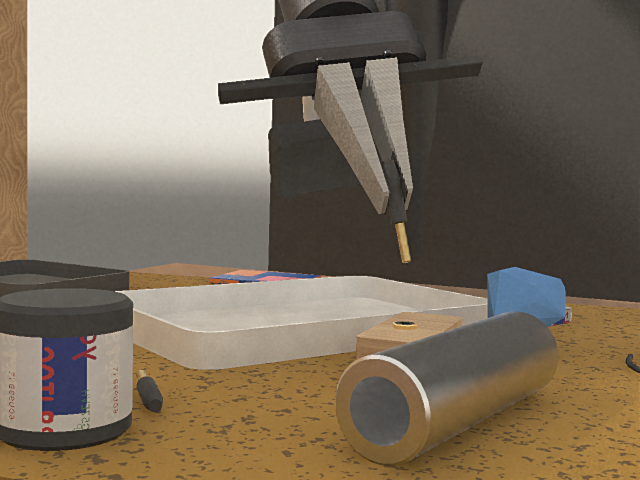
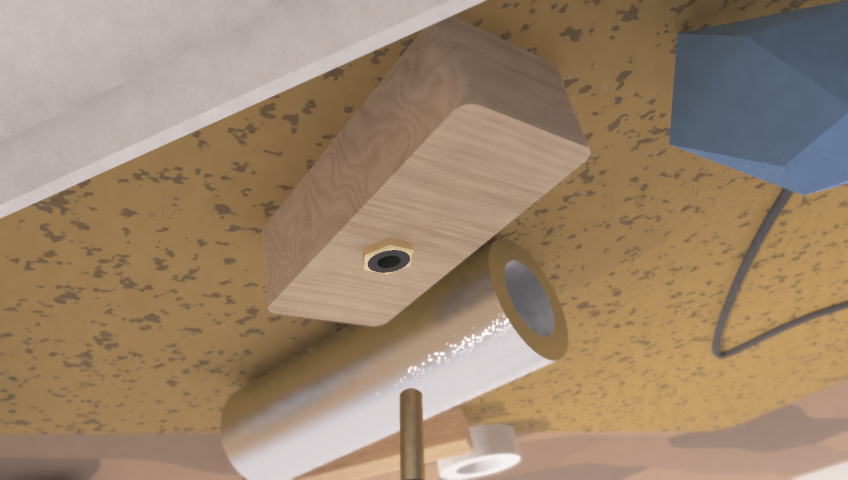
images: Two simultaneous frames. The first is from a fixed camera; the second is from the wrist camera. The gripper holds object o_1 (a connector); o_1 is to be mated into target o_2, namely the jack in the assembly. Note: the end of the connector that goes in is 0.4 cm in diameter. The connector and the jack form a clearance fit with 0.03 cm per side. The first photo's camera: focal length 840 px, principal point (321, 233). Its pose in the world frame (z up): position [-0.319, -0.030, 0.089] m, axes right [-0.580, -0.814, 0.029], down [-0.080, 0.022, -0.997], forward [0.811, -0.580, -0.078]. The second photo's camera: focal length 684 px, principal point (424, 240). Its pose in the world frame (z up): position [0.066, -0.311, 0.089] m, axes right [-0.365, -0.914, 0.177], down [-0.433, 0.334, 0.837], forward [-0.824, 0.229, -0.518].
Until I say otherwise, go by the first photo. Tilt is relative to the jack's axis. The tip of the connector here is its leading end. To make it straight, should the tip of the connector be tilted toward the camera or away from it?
The tip should be tilted 12° away from the camera.
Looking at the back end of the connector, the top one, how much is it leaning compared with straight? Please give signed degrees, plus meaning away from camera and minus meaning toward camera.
+12°
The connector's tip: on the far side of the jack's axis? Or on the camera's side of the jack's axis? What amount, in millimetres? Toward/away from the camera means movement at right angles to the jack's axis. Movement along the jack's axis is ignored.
0.3 mm to the camera's side
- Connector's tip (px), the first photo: (406, 262)
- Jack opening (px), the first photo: (404, 323)
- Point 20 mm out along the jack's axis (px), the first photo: (406, 277)
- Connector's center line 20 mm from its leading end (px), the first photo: (398, 217)
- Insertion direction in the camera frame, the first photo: [-0.03, 1.00, 0.08]
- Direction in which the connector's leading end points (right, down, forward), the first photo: [0.17, 0.98, -0.14]
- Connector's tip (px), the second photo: (410, 392)
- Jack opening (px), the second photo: (389, 261)
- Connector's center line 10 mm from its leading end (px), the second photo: (411, 444)
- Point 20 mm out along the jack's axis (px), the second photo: (405, 356)
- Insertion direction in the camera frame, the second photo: [-0.18, -0.84, 0.52]
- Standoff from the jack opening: 26.8 mm
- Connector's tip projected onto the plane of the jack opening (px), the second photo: (388, 262)
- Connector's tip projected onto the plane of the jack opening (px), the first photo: (404, 323)
